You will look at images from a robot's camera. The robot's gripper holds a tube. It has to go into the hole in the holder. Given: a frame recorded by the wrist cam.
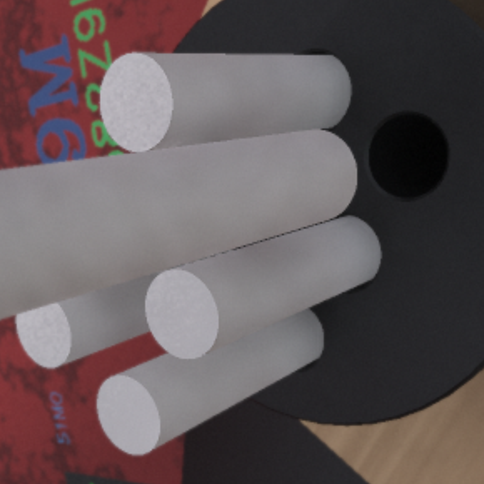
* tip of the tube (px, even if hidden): (318, 175)
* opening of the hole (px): (405, 157)
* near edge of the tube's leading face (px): (355, 167)
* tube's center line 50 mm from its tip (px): (130, 216)
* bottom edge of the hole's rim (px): (412, 197)
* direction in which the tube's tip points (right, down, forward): [0.63, -0.24, 0.74]
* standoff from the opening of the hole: 38 mm
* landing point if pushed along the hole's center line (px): (405, 157)
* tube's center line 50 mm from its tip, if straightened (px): (131, 215)
